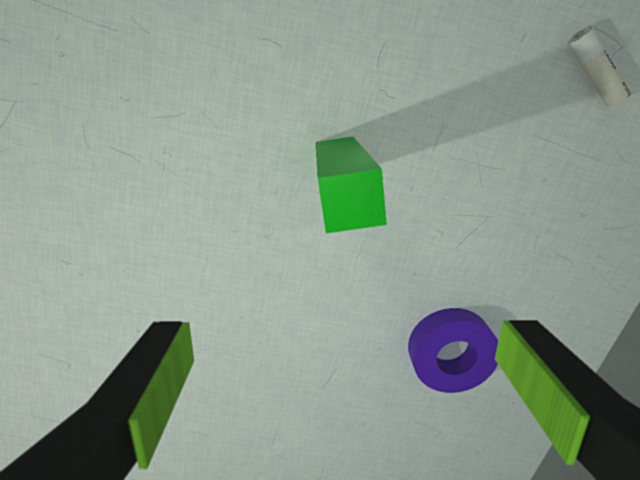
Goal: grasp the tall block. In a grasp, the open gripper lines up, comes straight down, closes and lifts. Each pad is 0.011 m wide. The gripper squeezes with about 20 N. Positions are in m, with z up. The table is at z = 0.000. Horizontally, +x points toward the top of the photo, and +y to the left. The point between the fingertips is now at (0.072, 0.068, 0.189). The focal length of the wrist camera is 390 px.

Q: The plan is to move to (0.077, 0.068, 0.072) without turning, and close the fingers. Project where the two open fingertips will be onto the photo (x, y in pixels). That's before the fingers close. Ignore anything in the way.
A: (254, 199) and (398, 199)

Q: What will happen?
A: It's held firmly, and lifts cleanly.

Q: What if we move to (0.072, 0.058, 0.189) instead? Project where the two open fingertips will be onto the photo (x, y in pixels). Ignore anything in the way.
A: (230, 340) and (534, 339)

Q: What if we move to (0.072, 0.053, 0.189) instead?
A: (253, 340) and (557, 339)

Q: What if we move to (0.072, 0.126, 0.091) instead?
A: (128, 219) and (286, 219)

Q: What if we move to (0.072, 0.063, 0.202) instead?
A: (196, 377) and (544, 374)
